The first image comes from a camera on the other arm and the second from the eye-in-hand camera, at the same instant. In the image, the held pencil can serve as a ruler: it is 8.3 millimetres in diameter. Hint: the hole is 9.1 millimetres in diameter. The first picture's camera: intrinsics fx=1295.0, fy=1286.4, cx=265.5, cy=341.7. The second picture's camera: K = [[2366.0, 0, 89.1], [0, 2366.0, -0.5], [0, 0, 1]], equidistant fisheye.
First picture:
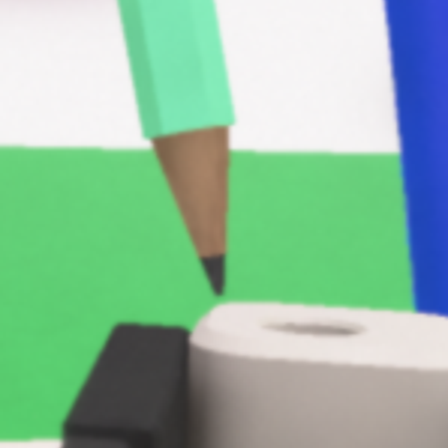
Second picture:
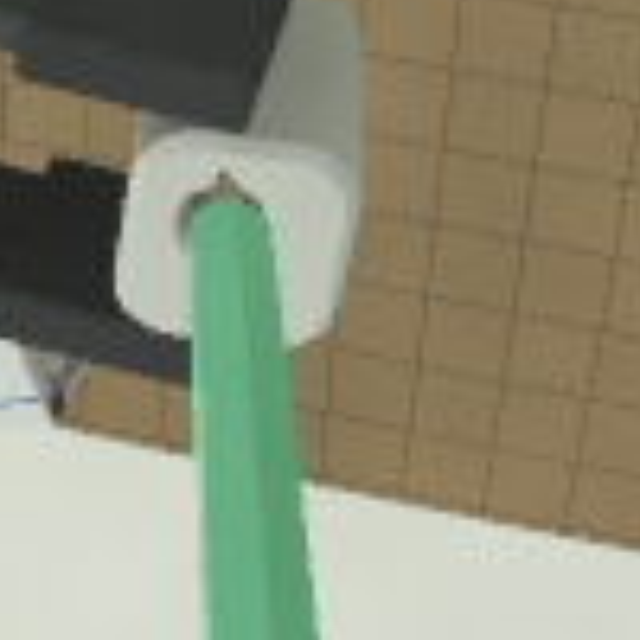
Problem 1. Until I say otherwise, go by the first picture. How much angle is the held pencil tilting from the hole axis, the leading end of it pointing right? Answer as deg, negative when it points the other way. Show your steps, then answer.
Leading end at (219, 295)
20 mm back along its center line: (178, 69)
If it were straight, that would be at (233, 65)
The difference has a component of 54.9 px left
At about 11.65 px/mm, that's 54.9 / 11.65 = 4.7 mm
Its rear end leans asin(4.7 / 20) = 14° that way, so its leading end points right
Answer: +14
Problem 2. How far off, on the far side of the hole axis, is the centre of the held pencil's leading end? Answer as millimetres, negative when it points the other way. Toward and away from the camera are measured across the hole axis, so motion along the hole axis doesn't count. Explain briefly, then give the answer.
The first picture: leading end at (219, 295), hole at (310, 325)
The second picture: leading end at (223, 174), hole at (221, 226)
Let g be the gap along the axis, d the offset away from the first picture's camera, and s the offset to the right in the first picture
s ≈ -8.2 mm
In the first picture it looks 2.1 mm out along the axis: 0.99 g + 0.16 d + 0.01 s = 2.1
In the second picture it looks -0.3 mm across the axis (right is positive): 1.0 d - 0.04 s = -0.3
Solving: g = 2.3 mm, d = -0.6 mm
Answer: -0.6
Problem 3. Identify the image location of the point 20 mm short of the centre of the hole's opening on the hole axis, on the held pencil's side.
(326, 98)
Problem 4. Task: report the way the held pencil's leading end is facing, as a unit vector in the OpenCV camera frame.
[0.17, 0.98, 0.11]
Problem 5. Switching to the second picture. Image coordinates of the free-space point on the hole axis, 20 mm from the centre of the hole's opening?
(208, 354)
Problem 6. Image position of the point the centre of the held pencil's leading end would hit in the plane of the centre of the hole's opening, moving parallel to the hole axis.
(225, 160)
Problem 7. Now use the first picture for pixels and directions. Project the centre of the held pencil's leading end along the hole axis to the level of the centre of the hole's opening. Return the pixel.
(218, 320)
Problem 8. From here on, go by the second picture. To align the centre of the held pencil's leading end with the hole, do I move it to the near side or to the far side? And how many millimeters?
far side, 8.2 mm
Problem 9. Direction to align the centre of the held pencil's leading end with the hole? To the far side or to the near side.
far side
